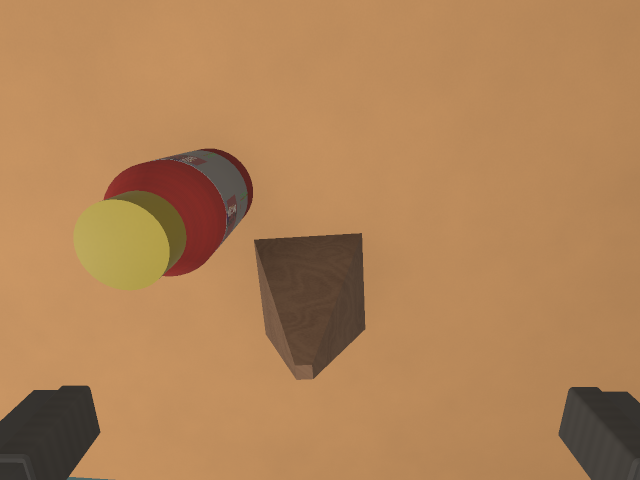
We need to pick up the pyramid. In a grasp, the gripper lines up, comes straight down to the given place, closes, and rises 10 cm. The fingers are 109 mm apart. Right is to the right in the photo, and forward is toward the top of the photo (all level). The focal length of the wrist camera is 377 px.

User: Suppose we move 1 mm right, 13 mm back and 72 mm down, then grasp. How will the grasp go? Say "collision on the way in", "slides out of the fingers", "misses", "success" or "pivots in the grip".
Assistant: success
